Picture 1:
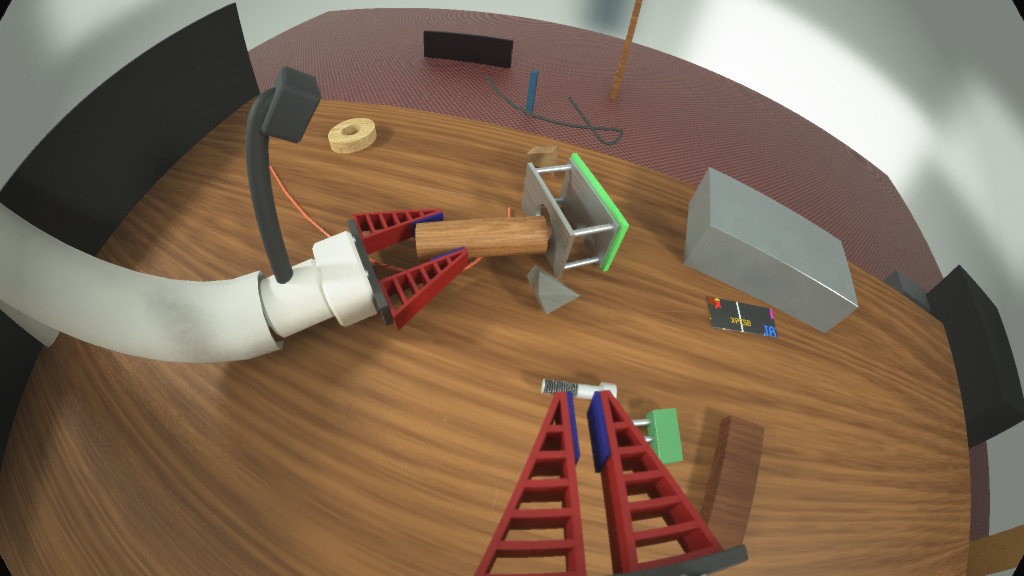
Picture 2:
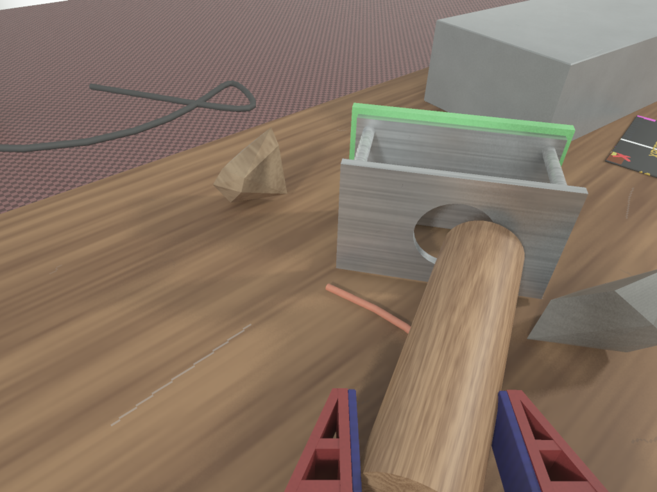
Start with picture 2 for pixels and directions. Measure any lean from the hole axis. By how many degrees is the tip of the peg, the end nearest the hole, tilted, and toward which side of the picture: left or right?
12° to the right
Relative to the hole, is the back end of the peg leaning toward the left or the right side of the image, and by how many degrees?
Toward the left side, 12 degrees
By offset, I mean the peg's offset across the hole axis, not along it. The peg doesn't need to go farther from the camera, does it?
No, it doesn't.
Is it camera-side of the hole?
No.
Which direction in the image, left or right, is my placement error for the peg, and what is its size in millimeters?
Right, 9.8 mm
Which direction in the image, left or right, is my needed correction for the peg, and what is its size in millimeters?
Left, 9.8 mm
